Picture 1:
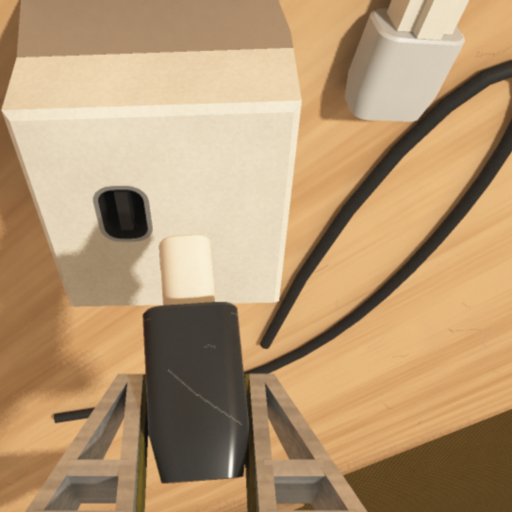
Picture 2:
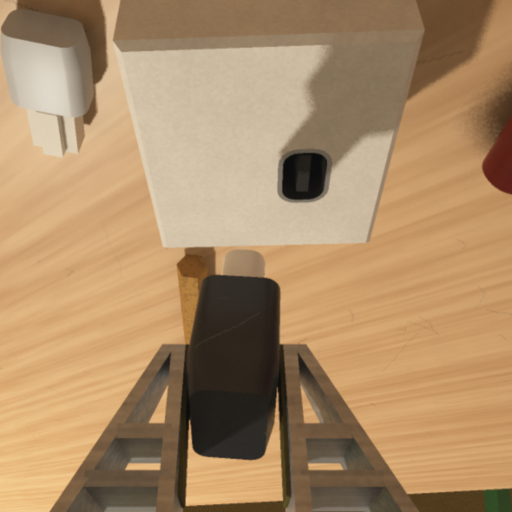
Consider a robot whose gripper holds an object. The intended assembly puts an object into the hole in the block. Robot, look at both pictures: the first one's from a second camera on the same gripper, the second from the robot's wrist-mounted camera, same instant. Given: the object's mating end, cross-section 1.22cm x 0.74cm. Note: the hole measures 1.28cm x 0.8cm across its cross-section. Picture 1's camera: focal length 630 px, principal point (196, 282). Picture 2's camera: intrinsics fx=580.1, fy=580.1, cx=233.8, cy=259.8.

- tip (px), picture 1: (184, 249)
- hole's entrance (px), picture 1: (123, 215)
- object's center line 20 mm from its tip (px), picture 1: (194, 381)
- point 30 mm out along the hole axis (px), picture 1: (109, 362)
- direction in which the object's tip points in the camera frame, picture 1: [-0.07, -0.95, 0.31]
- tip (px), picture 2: (243, 275)
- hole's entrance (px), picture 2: (303, 177)
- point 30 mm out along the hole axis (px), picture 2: (316, 320)
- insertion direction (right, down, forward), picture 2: [0.00, -0.83, 0.56]
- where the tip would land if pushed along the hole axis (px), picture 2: (243, 209)
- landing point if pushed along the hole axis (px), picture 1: (185, 177)

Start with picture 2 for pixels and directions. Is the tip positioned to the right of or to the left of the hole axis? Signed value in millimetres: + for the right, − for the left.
-11.9

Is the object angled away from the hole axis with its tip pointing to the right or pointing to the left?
right

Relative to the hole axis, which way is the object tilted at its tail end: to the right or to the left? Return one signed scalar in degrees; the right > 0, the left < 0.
-3

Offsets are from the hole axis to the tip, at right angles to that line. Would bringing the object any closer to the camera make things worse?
No

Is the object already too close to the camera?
No

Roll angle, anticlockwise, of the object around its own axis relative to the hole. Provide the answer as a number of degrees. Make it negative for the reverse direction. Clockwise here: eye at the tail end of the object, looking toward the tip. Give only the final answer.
-2

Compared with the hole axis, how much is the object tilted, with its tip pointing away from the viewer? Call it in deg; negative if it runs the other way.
19

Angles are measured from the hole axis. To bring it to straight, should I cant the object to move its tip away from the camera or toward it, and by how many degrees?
Tip toward the camera, 19°

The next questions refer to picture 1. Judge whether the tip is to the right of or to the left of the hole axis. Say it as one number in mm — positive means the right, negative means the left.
10.3

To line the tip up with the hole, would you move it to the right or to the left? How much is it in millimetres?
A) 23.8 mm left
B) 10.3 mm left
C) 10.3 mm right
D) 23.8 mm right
B
